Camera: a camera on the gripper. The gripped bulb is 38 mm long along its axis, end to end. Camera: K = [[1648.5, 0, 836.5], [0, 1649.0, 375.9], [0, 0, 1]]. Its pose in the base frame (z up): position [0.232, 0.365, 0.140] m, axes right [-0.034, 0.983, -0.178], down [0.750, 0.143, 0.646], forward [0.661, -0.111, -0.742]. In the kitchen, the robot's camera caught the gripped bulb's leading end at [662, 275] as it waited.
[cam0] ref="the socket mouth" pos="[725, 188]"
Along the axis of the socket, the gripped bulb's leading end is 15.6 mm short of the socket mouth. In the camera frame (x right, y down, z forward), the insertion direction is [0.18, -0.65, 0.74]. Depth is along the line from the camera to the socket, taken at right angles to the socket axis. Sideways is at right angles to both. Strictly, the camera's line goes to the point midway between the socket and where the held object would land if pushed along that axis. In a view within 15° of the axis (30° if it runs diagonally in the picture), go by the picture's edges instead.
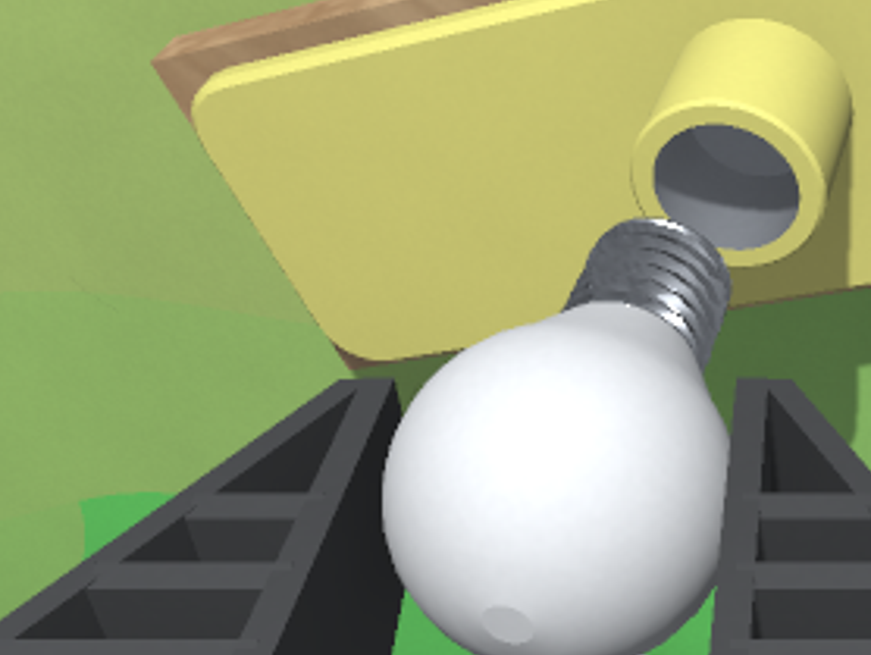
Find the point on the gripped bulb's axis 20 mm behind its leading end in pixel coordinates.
[591, 436]

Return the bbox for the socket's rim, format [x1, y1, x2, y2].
[652, 124, 799, 249]

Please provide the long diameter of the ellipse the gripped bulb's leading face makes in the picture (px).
144

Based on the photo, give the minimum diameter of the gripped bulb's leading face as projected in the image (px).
111

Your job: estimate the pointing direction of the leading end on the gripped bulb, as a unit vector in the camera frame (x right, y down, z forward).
[0.17, -0.62, 0.77]

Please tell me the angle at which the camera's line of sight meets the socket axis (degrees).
37

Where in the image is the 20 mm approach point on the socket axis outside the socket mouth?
[668, 331]

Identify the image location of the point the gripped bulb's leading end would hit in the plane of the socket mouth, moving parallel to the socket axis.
[708, 168]

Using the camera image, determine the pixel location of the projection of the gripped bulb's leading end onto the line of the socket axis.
[682, 297]

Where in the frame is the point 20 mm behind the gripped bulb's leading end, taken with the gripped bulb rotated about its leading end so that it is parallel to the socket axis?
[590, 444]

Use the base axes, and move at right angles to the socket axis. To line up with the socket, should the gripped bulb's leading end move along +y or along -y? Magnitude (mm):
2 mm +y

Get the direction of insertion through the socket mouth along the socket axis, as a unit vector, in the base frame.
[0.00, 0.00, -1.00]

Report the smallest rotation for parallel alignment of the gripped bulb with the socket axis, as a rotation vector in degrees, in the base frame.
[0, 2, 0]

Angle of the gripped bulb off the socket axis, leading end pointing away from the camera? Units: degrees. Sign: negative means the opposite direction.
2

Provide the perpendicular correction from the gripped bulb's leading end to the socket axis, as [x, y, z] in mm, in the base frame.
[1.9, 1.6, 0.0]

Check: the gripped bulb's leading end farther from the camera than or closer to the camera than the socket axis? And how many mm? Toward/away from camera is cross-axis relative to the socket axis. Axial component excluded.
1 mm closer

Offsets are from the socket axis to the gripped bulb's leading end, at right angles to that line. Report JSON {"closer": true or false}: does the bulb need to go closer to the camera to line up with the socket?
{"closer": false}
